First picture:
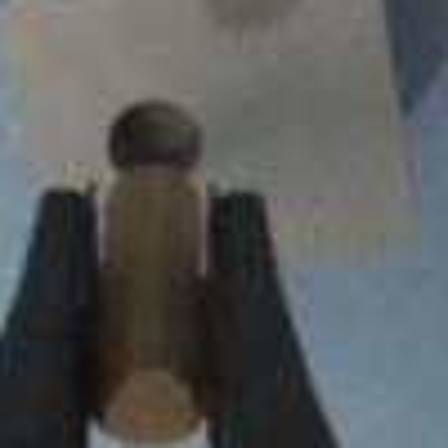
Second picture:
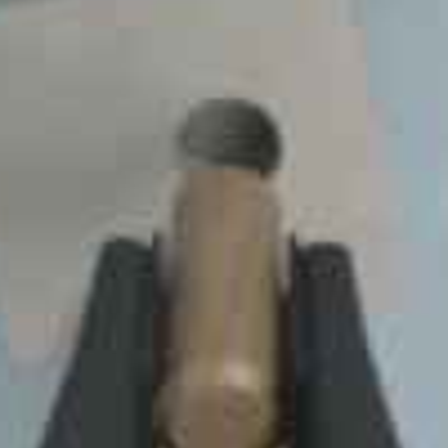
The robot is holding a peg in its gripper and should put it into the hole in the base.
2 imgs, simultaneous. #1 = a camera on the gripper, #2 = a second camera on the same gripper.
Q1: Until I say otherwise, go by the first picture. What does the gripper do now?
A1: It's lined up and straight, so push it straight in.
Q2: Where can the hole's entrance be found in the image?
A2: [154, 145]
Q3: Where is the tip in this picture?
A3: [153, 204]
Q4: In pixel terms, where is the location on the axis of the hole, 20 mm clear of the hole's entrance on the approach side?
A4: [152, 225]
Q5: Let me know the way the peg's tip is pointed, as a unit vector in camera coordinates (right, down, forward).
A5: [0.02, -0.44, 0.90]
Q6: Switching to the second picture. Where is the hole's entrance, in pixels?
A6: [227, 149]
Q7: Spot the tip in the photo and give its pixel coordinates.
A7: [226, 211]
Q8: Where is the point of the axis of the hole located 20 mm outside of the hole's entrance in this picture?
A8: [225, 235]
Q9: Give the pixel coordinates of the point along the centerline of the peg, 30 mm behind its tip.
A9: [222, 374]
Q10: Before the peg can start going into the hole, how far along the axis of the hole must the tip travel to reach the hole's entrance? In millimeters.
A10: 15 mm
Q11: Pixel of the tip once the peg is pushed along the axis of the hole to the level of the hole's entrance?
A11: [227, 148]
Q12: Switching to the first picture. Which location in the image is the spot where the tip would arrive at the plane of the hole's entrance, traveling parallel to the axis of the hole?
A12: [154, 145]
